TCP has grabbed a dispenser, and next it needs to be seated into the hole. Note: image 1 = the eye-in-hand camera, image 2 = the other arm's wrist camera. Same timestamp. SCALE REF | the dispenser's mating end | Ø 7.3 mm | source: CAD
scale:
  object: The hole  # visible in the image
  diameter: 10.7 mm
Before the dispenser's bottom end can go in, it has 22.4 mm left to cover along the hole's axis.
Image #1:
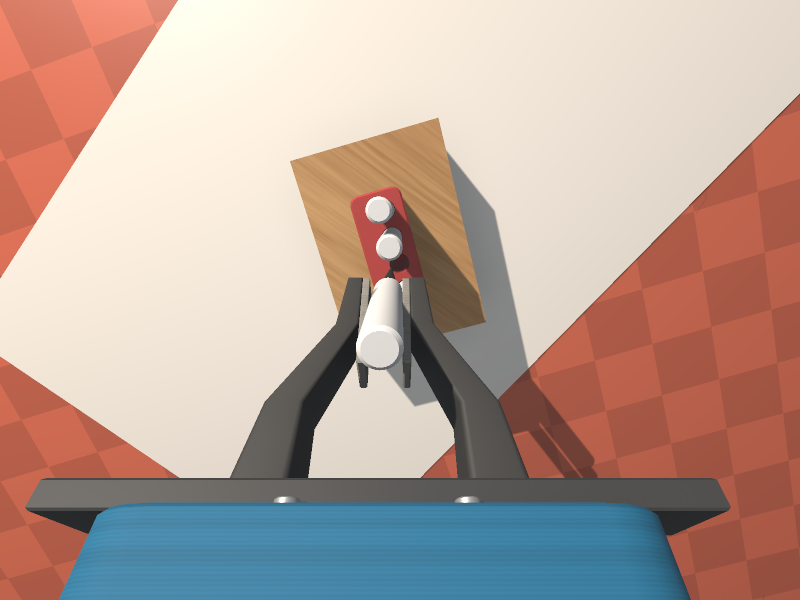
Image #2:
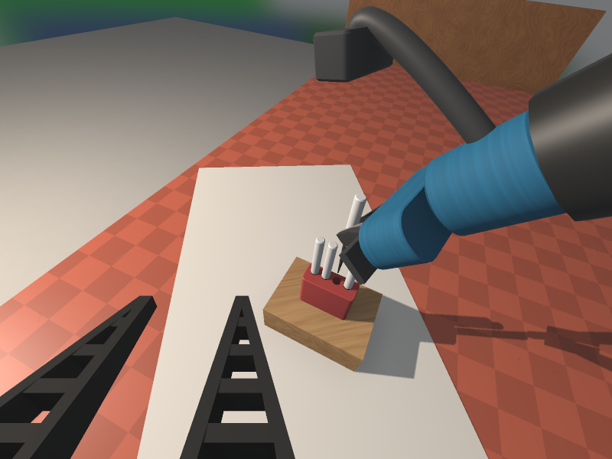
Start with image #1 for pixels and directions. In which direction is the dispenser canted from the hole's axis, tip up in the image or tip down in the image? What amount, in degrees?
0°

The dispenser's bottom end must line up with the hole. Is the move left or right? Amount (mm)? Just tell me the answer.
Right, 3.9 mm

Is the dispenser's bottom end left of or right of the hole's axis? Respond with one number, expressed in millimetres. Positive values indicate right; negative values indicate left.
-3.9

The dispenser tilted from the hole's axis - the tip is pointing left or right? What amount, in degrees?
0°

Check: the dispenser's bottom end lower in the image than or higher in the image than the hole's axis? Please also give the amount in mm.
Lower, 0.1 mm
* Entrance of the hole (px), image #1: (399, 263)
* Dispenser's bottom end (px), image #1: (391, 269)
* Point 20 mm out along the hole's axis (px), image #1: (399, 268)
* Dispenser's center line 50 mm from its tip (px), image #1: (388, 290)
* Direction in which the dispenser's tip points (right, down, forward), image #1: [0.00, -0.22, 0.97]
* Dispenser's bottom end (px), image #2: (337, 272)
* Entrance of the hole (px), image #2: (336, 280)
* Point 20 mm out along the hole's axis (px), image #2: (339, 271)
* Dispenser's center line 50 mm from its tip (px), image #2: (346, 244)
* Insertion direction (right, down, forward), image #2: [-0.08, 0.68, 0.73]
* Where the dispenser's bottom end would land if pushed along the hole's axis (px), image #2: (334, 283)
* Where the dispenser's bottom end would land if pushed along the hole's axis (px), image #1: (392, 263)

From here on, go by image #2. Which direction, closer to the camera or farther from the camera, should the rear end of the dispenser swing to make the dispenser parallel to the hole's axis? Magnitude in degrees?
0°

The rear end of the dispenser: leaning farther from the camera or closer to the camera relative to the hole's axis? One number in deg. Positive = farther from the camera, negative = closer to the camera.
0

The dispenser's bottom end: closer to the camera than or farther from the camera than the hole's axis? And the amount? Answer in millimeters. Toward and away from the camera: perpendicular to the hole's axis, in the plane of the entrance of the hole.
Closer, 3.7 mm

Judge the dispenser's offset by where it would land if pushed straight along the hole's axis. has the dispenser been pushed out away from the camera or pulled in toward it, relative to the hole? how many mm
pulled in toward the camera, 3.7 mm
